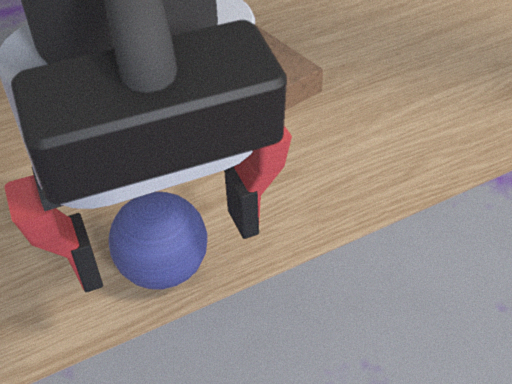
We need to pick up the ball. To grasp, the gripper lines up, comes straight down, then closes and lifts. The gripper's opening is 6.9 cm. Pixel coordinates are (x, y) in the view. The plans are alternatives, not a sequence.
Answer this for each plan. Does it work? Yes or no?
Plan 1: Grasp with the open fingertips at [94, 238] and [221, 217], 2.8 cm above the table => Yes
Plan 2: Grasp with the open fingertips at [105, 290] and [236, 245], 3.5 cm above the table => No
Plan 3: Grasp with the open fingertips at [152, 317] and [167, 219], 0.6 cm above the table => Yes
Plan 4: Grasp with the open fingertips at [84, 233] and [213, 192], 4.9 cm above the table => No
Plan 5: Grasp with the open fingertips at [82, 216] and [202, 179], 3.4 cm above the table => No
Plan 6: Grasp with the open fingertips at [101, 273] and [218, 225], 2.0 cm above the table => Yes
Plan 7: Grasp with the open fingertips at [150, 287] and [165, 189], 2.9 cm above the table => Yes
